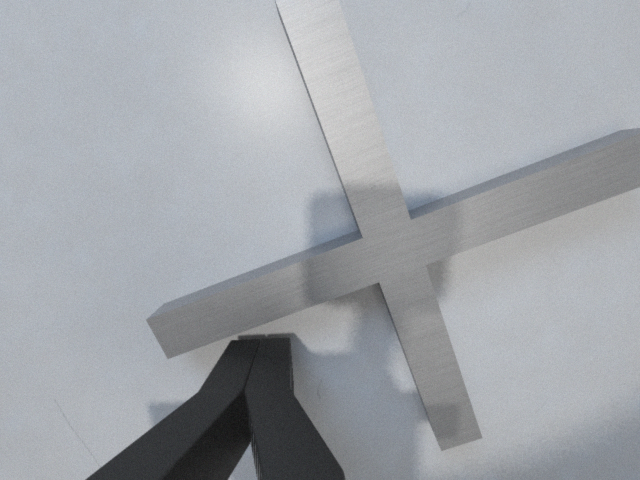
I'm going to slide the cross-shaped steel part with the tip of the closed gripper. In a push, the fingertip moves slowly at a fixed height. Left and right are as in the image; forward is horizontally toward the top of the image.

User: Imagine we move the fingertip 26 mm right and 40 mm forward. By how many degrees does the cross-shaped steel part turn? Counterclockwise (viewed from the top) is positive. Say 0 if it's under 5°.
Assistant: -19
